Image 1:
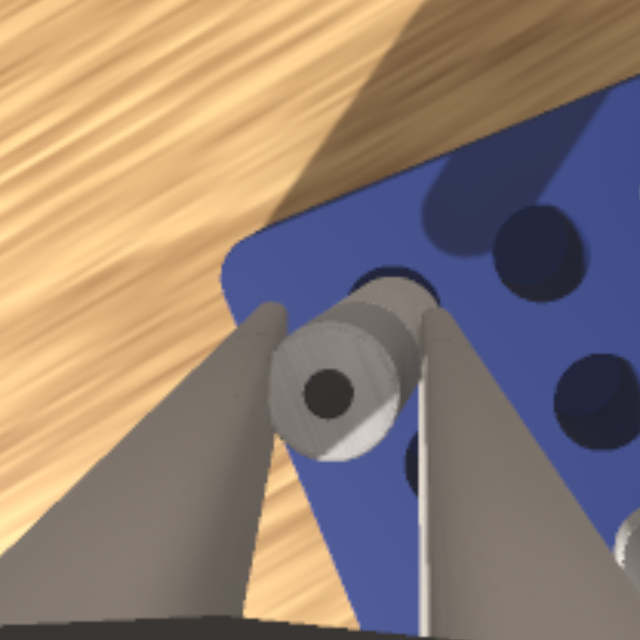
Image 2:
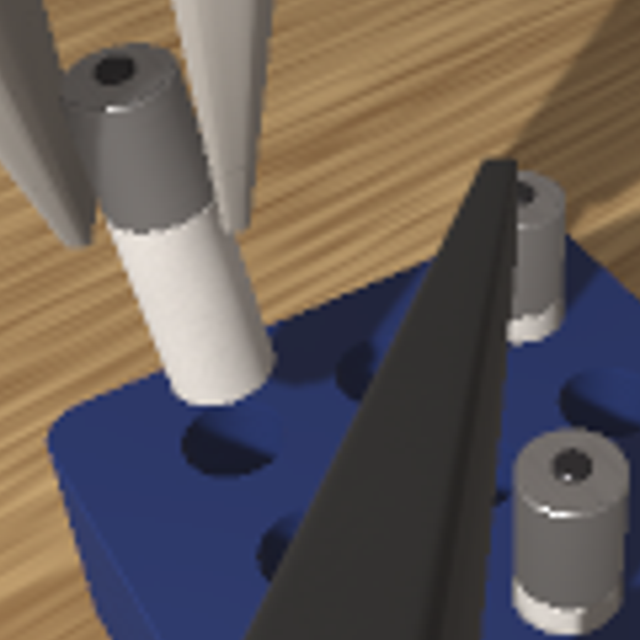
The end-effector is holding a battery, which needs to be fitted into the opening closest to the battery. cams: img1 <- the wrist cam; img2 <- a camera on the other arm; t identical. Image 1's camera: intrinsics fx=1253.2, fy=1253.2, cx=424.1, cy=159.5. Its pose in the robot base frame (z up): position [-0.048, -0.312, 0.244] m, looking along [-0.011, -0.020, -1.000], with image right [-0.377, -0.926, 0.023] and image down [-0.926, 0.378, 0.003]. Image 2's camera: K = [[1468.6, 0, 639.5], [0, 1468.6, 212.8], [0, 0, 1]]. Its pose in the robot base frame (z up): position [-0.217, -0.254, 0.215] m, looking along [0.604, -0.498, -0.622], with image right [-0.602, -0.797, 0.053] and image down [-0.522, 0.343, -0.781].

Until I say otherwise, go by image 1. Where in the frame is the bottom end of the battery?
(392, 327)

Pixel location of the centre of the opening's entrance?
(392, 314)

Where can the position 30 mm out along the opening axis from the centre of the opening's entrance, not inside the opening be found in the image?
(392, 344)

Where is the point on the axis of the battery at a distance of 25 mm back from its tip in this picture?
(366, 354)

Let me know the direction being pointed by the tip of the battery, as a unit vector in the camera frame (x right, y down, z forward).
[0.10, 0.00, 0.99]

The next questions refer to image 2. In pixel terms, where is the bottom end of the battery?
(223, 369)

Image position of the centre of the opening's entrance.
(234, 438)

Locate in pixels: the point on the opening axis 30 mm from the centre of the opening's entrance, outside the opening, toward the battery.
(208, 282)

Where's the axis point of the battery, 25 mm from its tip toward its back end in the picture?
(174, 234)

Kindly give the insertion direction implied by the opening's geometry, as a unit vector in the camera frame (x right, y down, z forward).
[-0.05, 0.78, 0.62]

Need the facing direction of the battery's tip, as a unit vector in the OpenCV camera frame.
[0.07, 0.76, 0.64]

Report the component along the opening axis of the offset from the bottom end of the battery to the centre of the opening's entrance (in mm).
13.9

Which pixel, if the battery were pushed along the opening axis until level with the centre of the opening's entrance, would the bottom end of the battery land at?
(235, 437)

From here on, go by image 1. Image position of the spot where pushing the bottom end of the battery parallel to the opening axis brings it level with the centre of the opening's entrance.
(393, 314)

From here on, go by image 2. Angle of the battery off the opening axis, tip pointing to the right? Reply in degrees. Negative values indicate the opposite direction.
7

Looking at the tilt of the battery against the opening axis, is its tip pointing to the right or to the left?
Right

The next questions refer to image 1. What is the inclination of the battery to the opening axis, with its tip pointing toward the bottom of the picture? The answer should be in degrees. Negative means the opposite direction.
0
